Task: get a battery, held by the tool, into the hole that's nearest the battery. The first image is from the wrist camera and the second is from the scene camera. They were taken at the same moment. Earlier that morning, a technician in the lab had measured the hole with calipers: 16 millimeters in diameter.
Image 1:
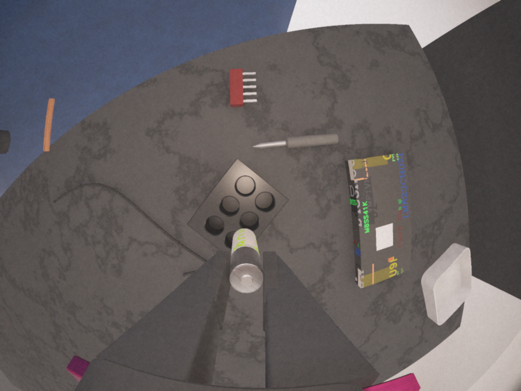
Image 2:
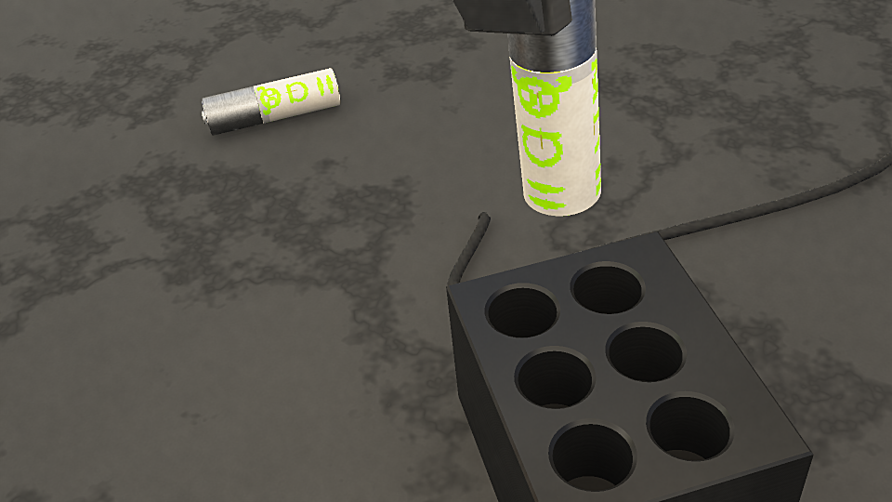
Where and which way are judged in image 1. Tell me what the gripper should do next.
Swing the battery's back end 3 degrees up in the image, pivoting on its tip. Move the battery 3.9 mm right. Then guide it straight in.
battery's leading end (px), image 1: [244, 239]
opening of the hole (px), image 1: [249, 221]
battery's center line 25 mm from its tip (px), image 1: [245, 255]
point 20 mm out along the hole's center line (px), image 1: [249, 227]
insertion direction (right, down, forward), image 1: [-0.07, -0.10, 0.99]
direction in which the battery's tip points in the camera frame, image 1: [-0.10, -0.15, 0.98]
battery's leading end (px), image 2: [562, 192]
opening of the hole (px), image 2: [554, 376]
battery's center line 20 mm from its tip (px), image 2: [556, 102]
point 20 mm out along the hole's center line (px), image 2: [554, 313]
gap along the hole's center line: 48.7 mm
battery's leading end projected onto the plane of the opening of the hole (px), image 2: [561, 363]
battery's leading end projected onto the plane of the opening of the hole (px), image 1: [244, 222]

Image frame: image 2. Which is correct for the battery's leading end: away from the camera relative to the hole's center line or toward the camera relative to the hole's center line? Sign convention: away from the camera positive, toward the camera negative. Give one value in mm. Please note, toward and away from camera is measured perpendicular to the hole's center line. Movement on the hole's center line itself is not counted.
+3.6
